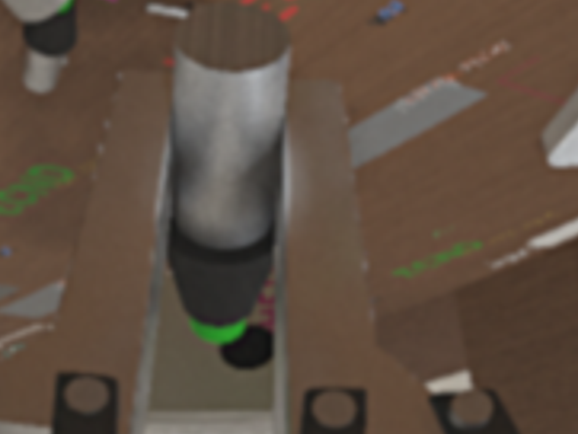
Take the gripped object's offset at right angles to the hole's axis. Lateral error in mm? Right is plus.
-4.9 mm
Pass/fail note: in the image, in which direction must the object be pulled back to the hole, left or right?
Right
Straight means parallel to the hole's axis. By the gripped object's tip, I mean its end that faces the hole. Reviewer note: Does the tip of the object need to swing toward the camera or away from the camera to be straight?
The tip needs to swing 2° toward the camera.
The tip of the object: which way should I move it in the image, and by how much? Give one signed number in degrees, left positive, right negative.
-8°
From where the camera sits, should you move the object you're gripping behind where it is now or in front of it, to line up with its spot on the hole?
Behind
